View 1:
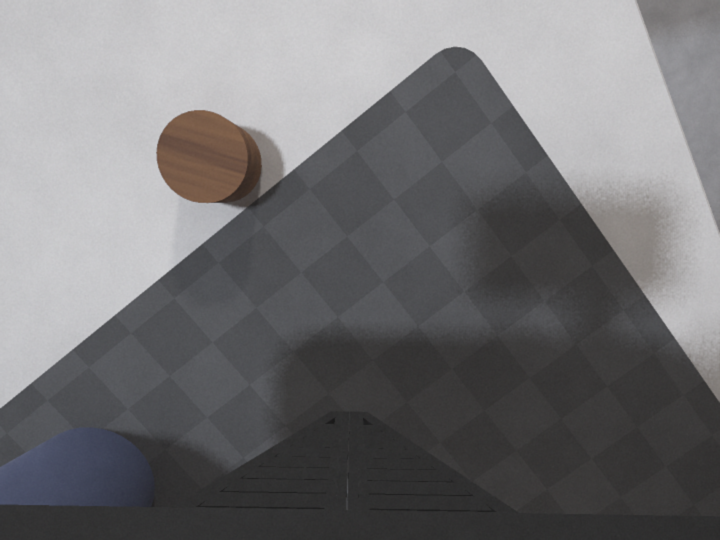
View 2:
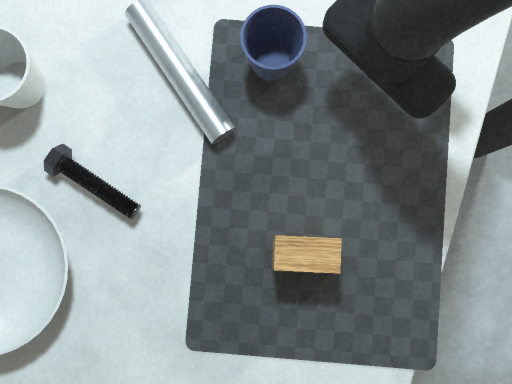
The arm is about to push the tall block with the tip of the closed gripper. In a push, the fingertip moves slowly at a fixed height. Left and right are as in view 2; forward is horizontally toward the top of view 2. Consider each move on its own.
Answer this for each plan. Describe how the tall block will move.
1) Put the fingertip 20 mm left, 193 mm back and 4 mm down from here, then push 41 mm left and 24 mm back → It slides, and turns clockwise by about 45° (seen from above).
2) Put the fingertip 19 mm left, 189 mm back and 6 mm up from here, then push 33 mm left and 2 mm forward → It slides along with almost no turn.
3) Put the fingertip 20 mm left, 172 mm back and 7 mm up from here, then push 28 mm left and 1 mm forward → It slides, and turns counterclockwise by about 15° (seen from above).
